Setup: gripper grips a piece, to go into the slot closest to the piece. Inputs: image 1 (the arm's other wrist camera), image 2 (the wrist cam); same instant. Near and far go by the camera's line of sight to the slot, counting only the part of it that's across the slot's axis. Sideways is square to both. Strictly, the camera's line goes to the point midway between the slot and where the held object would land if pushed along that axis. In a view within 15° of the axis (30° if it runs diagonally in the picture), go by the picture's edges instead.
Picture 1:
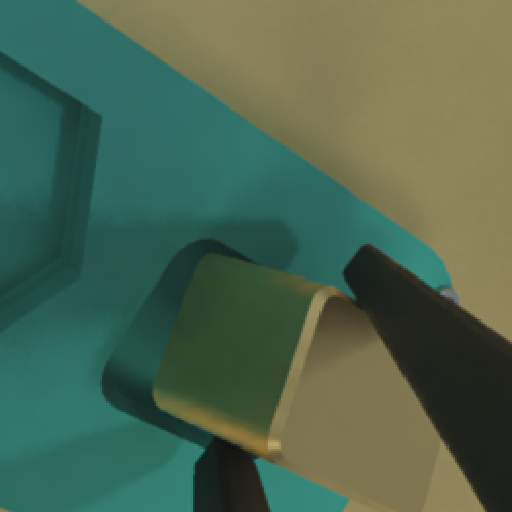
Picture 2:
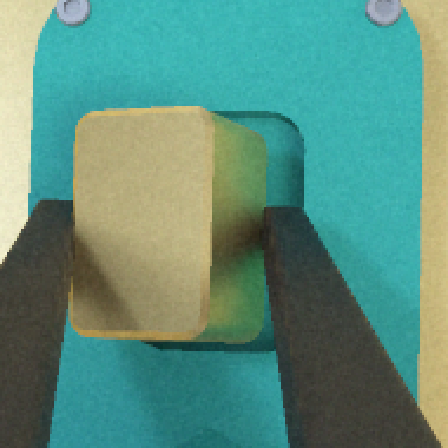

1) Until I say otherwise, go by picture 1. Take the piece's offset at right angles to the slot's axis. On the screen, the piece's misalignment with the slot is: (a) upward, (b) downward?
(a) upward
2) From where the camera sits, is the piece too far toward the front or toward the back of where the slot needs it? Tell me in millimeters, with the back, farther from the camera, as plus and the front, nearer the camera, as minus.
-2 mm
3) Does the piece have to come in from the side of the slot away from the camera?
No
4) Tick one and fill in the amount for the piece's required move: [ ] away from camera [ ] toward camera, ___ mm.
Away from camera, 2 mm
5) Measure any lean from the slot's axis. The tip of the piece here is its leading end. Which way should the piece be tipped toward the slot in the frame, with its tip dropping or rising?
rising
